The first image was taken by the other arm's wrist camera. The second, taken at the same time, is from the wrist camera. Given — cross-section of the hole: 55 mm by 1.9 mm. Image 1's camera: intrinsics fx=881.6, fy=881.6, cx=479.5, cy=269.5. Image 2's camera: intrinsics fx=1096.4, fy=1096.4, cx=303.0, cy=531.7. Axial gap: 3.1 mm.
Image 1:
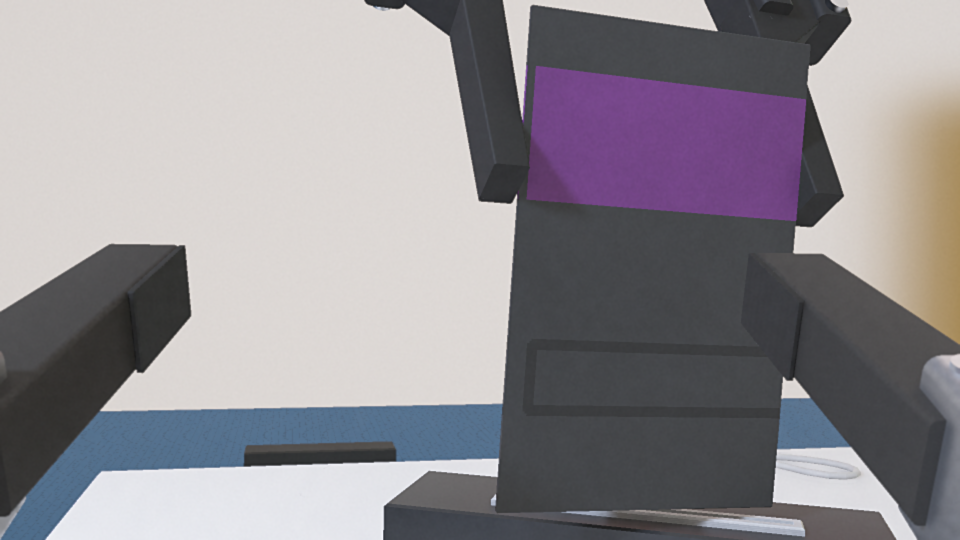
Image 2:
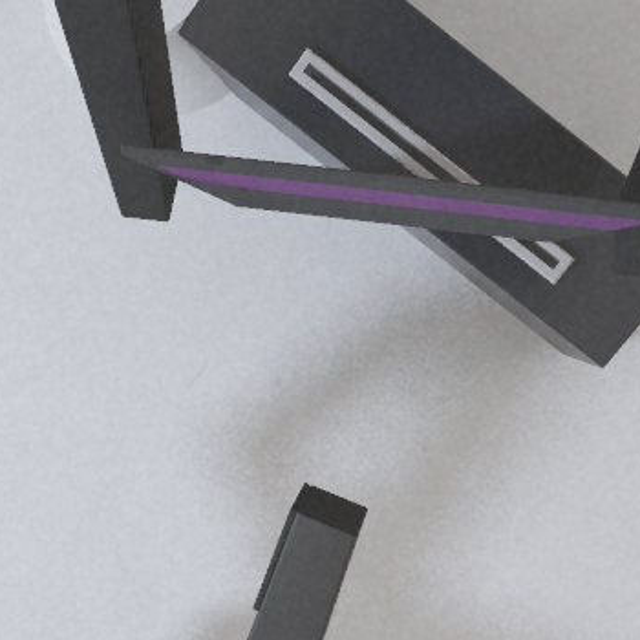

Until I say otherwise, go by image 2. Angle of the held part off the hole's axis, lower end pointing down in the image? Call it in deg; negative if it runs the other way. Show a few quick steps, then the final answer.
Lower end at [392, 221]
50 mm back along its center line: [394, 203]
If it were straight, that would be at [378, 192]
The difference has a component of 11.1 px down in the image
At about 8.16 px/mm, that's 11.1 / 8.16 = 1.4 mm
Its top leans asin(1.4 / 50) = 2° that way, so its lower end points up in the image
Answer: -2
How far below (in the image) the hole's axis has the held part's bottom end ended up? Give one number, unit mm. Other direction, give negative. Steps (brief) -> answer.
Lower end at [392, 221], hole at [432, 166]
Gap along the axis ≈ 3.1 mm
Pushed straight in, it lands at [392, 223]
Its miss has a component of 56.1 px down in the image
Scale that way ≈ 6.0 px/mm
Offset = 56.1 / 6.0 = 9.4 mm
Answer: 9.4
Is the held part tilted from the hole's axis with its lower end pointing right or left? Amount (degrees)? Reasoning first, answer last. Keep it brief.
Lower end at [392, 221]
50 mm back along its center line: [394, 203]
If it were straight, that would be at [378, 192]
The difference has a component of 15.7 px right
At about 7.85 px/mm, that's 15.7 / 7.85 = 2.0 mm
Its top leans asin(2.0 / 50) = 2° that way, so its lower end points left
Answer: Left, 2°
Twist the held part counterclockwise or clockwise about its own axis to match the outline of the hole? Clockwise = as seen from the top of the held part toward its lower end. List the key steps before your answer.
Across its lower end, its midline runs from [244, 205] to [541, 239]
Matched to the hole, that would run from [273, 127] to [508, 313]
So it's rolled about 31° counterclockwise
Answer: Clockwise
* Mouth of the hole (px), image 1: [642, 508]
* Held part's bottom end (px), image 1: [639, 509]
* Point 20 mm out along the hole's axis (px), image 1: [644, 404]
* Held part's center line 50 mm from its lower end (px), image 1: [661, 230]
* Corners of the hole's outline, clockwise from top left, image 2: [311, 63], [558, 259], [551, 268], [304, 73]
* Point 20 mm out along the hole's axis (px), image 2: [432, 150]
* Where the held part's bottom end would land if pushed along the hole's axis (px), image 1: [639, 526]
